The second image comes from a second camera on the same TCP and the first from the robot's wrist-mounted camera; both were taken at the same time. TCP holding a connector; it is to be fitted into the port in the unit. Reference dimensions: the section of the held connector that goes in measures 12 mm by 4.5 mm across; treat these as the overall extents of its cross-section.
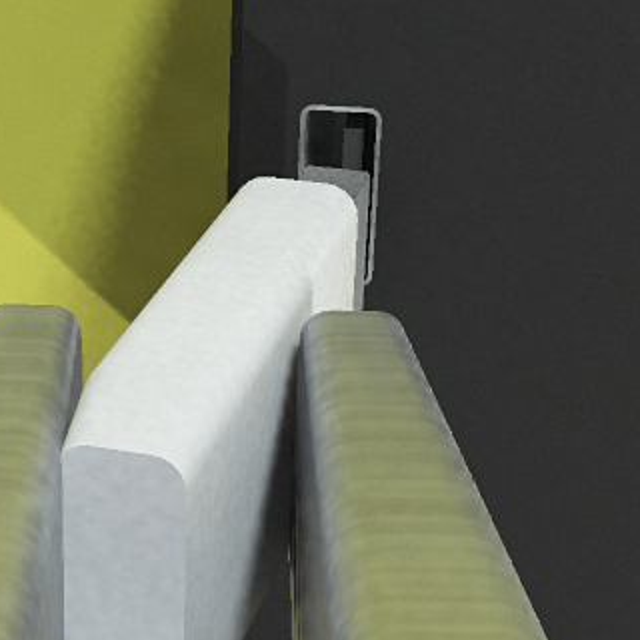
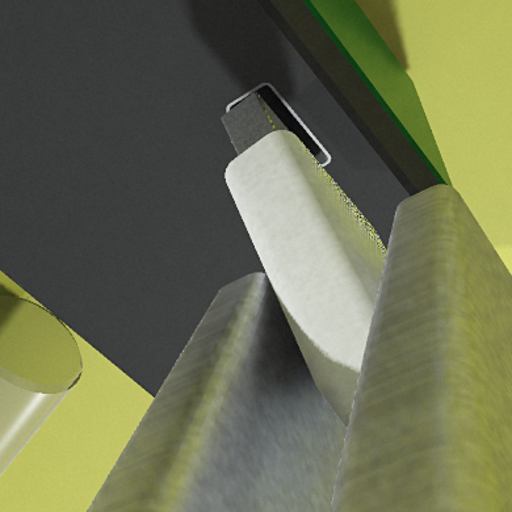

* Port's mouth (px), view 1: (336, 197)
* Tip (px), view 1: (334, 250)
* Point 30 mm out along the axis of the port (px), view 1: (303, 371)
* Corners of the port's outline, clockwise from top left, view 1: (305, 109), (377, 113), (367, 282), (298, 277)
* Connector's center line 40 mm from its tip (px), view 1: (166, 517)
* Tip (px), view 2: (270, 141)
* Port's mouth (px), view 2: (279, 134)
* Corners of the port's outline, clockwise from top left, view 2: (227, 108), (266, 83), (330, 159), (292, 182)
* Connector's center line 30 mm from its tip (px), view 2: (360, 319)
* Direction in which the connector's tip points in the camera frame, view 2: [-0.32, -0.60, 0.73]
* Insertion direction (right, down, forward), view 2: [-0.20, -0.68, 0.70]
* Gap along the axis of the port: 4 mm
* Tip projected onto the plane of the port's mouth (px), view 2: (265, 119)
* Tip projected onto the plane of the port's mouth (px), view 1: (337, 231)

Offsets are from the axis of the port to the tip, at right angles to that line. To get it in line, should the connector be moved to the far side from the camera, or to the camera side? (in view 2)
To the far side from the camera, 2 mm.

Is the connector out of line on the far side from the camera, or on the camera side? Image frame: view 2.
On the camera side, 2 mm.

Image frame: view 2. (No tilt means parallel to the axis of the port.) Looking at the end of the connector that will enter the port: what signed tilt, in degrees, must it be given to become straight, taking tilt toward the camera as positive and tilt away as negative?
3.7°

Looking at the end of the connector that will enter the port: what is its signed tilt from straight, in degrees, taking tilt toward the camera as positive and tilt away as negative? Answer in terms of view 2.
-3.7°

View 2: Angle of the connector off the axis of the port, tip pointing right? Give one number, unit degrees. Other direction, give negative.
-8.0

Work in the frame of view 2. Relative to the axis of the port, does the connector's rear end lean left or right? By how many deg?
Right, 8.0°

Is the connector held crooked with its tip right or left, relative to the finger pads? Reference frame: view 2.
Left
